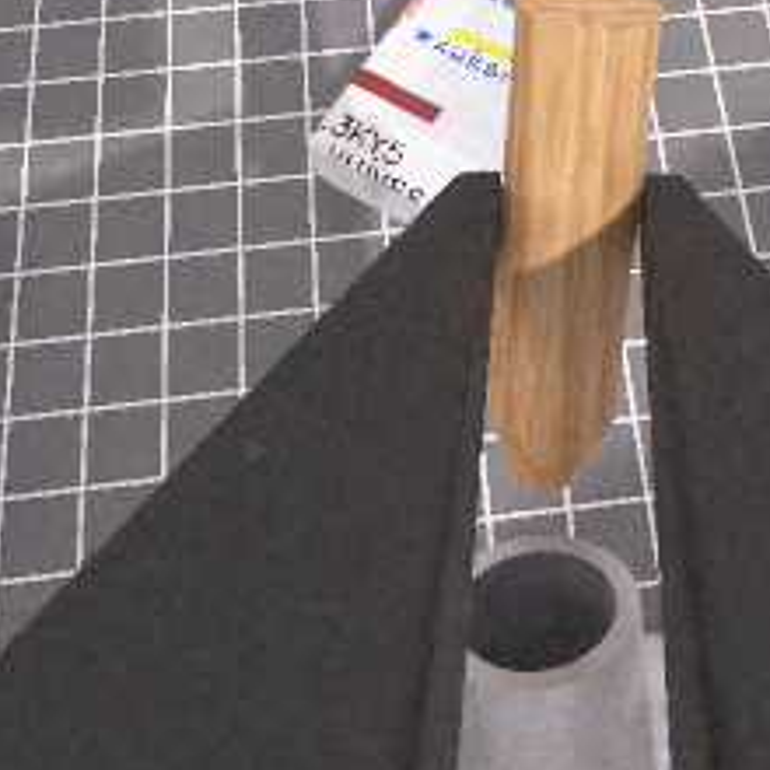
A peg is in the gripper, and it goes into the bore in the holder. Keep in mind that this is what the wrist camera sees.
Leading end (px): [543, 467]
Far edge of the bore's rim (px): [530, 552]
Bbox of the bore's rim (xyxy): [456, 551, 616, 671]
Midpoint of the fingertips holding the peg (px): [569, 195]
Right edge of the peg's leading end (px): [578, 467]
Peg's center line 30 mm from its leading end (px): [578, 111]
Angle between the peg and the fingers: 89.3 deg
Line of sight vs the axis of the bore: 47.4 deg
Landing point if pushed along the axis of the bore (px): [549, 512]
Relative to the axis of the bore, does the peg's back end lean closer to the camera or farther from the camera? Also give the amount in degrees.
Closer, 1.2 deg
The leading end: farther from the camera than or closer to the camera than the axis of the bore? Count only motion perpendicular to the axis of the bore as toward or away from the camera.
Farther
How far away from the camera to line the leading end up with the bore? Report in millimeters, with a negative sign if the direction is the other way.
-10
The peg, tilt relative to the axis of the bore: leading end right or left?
Left
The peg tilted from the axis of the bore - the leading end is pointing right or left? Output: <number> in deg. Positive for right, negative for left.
-10.2
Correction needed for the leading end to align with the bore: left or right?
Left
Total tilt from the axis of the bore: 10.3 deg
